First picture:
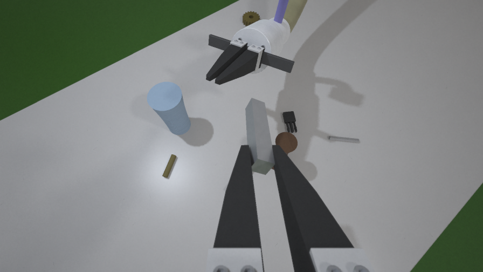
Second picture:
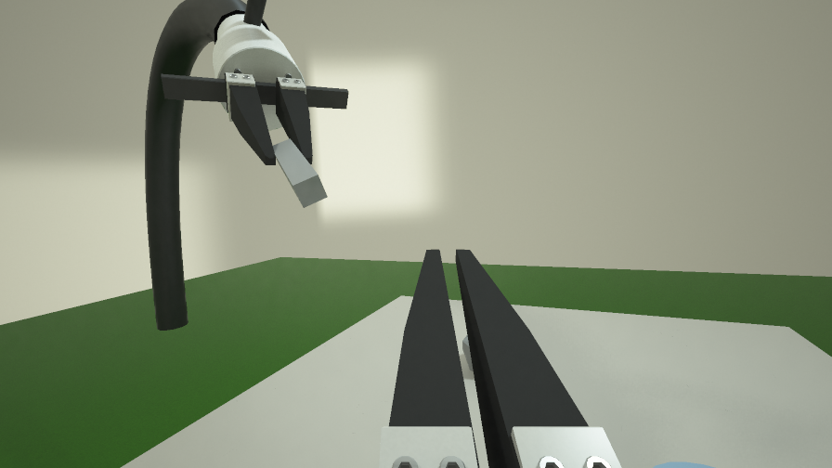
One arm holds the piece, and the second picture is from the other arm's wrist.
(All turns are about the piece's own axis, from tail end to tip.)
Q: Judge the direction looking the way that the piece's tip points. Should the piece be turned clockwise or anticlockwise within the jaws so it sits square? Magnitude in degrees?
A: 23.5 degrees anticlockwise
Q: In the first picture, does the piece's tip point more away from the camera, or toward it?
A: away
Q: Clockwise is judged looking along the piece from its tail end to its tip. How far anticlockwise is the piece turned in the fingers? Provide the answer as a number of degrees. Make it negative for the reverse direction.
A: -23.5
